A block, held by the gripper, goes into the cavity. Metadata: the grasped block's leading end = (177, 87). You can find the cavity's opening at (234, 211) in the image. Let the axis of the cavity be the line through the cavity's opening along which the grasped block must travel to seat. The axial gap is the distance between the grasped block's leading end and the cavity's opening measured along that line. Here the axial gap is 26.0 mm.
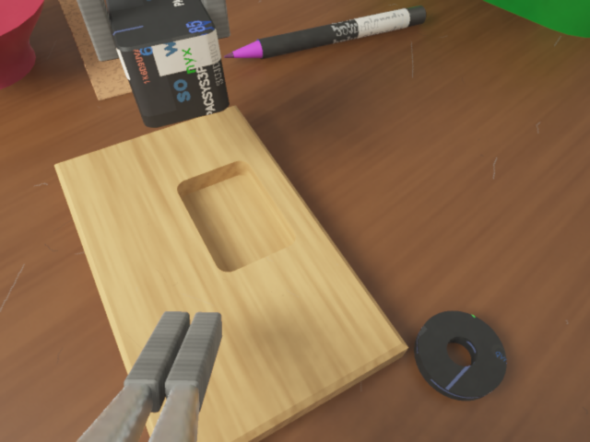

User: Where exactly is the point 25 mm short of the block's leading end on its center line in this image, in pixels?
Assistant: (157, 13)

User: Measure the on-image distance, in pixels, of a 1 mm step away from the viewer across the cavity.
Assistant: 2.3

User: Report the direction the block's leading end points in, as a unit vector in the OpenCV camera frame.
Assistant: [0.05, 0.66, 0.75]

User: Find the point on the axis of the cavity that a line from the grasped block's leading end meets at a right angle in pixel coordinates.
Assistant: (228, 159)

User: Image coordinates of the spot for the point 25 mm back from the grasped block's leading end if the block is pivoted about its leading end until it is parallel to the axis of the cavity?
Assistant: (163, 17)

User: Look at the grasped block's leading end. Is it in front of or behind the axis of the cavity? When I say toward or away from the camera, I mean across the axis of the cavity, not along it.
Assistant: behind

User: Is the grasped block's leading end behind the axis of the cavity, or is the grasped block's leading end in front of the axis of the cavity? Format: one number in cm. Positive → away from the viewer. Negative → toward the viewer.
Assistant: +3.6

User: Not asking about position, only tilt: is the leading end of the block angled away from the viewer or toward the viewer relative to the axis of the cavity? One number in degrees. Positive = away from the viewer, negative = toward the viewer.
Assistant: -7

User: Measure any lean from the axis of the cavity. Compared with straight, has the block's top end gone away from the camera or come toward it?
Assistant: Away

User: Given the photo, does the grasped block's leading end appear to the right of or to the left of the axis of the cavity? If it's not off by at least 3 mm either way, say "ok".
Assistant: left

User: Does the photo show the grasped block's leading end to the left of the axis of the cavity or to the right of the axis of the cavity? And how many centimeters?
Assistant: left, 1.2 cm

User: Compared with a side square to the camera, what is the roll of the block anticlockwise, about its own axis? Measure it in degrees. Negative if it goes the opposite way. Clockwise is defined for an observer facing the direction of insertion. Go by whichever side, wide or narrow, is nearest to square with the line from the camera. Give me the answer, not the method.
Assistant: +2

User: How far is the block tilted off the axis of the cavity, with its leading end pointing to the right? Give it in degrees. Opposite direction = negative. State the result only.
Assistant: +4

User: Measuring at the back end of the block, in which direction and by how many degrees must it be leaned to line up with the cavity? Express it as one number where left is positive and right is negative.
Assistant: -4°

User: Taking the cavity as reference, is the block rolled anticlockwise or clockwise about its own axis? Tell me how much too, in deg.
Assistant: clockwise, 9°

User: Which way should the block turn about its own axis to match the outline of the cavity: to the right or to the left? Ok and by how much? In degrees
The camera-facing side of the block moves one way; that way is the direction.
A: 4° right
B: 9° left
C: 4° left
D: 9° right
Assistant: D
